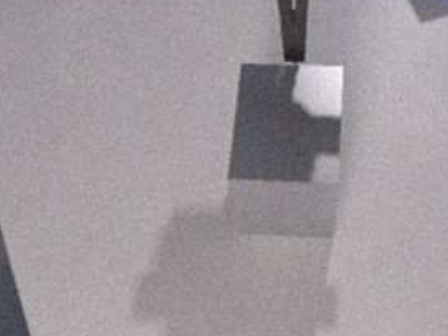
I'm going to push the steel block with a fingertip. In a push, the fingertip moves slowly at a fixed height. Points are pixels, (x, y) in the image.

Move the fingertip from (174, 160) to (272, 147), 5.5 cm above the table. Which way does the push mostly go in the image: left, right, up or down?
right

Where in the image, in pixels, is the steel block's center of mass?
(289, 153)

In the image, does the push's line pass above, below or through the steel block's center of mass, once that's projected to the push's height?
Below it

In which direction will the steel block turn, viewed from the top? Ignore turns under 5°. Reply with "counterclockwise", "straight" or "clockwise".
counterclockwise
